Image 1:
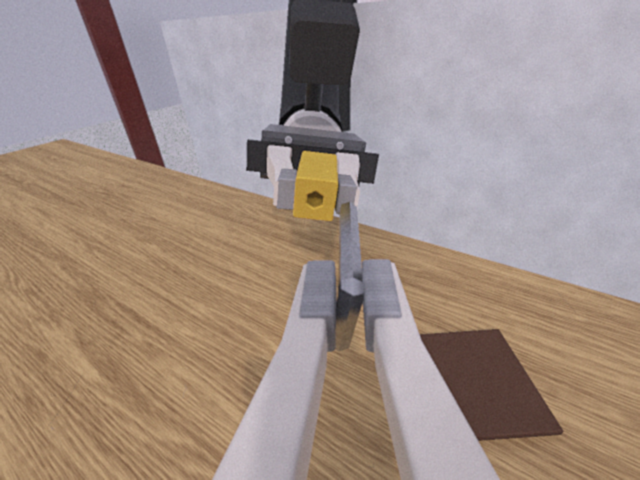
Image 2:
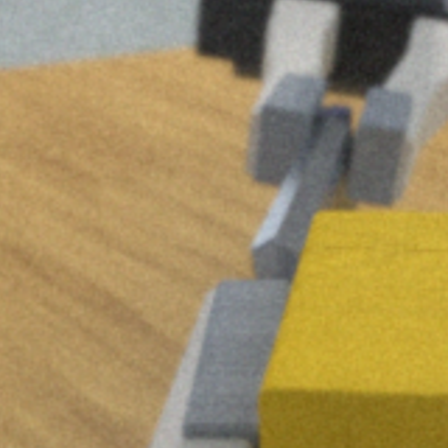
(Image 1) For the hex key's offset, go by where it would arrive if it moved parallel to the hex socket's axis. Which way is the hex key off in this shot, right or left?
It's off to the right.
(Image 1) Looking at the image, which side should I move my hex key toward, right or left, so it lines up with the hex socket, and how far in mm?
Left, 14 mm
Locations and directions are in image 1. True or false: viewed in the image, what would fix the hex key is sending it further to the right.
False
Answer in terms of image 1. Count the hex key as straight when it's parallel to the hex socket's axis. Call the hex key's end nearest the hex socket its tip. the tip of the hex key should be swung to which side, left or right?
left
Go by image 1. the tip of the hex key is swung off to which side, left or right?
right
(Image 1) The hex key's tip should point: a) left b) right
a
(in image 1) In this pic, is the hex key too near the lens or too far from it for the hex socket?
Too far
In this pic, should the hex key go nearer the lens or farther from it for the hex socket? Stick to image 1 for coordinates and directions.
Nearer
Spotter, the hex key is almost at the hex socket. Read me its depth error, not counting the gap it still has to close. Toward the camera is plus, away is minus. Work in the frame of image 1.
-2 mm
